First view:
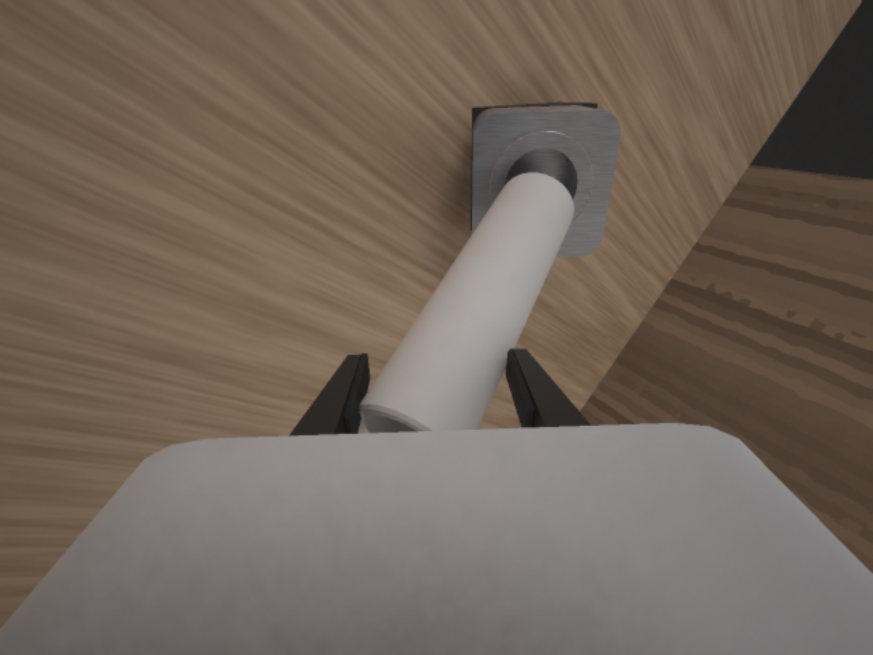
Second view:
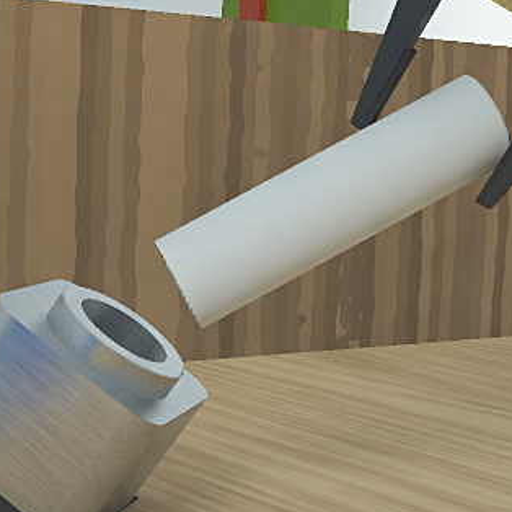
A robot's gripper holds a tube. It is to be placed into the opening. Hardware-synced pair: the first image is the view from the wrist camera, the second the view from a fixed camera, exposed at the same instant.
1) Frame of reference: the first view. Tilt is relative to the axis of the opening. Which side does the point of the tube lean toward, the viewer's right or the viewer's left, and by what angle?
The viewer's right, 22°
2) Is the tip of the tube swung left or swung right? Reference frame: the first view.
It's swung right.
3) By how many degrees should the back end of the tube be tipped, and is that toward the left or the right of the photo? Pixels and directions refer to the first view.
22°, toward the right.
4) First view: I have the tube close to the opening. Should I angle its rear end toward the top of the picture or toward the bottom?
Top
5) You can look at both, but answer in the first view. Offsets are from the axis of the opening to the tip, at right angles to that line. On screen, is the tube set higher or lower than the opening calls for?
lower
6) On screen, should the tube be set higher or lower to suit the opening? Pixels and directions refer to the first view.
higher
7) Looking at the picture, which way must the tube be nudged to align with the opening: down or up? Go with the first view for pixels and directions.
Up
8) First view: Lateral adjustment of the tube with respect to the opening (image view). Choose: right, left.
Right
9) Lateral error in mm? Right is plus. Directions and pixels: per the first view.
-4.1 mm
